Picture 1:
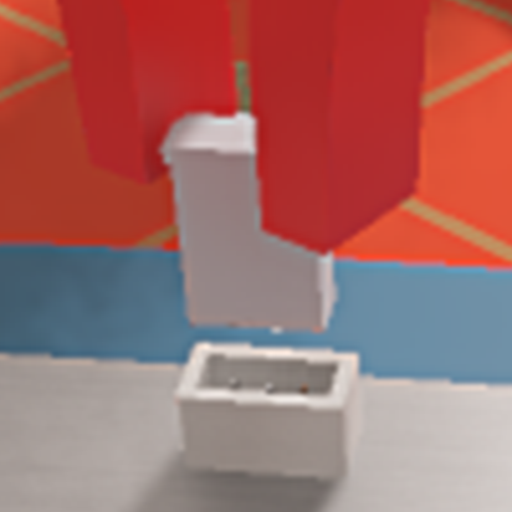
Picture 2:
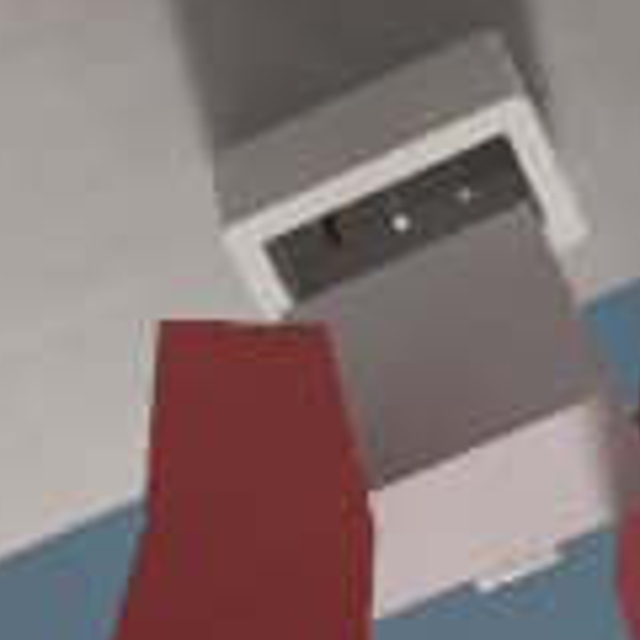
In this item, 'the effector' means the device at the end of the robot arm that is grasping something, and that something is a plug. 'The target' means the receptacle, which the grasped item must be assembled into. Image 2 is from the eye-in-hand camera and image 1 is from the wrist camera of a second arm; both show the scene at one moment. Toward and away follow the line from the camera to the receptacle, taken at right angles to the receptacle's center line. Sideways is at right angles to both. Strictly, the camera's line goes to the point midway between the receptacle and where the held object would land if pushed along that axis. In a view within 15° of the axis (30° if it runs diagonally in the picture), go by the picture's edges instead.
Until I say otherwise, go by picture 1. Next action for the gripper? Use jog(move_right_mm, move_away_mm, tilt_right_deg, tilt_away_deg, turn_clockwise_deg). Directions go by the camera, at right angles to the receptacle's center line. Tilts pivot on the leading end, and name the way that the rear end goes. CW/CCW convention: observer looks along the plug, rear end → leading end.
jog(0.0, -0.1, 0, 0, 0)

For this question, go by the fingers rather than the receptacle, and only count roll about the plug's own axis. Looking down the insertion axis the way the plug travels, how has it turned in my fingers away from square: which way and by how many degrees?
Counterclockwise, 29 degrees
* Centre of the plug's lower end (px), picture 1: (262, 313)
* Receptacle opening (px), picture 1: (267, 374)
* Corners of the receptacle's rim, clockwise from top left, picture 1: (208, 353), (340, 361), (329, 397), (194, 388)
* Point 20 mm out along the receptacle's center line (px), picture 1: (254, 228)
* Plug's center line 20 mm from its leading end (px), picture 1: (248, 160)
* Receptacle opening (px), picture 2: (404, 234)
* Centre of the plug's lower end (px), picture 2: (424, 300)
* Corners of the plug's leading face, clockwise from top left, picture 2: (277, 310), (528, 197), (573, 290), (325, 399)
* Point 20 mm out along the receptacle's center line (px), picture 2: (453, 394)
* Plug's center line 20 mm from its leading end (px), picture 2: (477, 475)
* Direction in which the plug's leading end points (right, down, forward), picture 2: [0.04, -0.50, 0.87]
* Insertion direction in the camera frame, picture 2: [0.04, -0.50, 0.87]
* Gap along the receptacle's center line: 9 mm
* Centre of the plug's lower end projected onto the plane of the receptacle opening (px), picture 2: (405, 235)
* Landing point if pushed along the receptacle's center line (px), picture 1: (267, 374)
